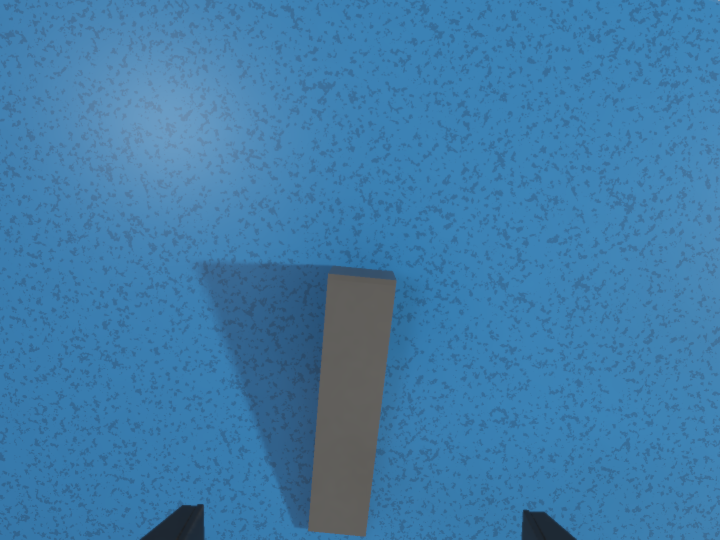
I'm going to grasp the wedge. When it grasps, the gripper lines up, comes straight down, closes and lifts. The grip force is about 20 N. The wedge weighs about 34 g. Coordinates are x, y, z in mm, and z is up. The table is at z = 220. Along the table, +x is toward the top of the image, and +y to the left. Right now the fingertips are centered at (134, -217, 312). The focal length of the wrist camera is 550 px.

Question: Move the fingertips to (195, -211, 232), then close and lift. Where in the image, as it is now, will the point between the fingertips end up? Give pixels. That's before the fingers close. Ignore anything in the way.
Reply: (348, 243)

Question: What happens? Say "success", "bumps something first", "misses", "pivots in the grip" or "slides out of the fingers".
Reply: misses

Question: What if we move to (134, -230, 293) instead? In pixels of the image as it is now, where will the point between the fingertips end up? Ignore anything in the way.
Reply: (412, 484)

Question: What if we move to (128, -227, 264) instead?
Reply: (396, 454)

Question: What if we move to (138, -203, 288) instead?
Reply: (313, 459)
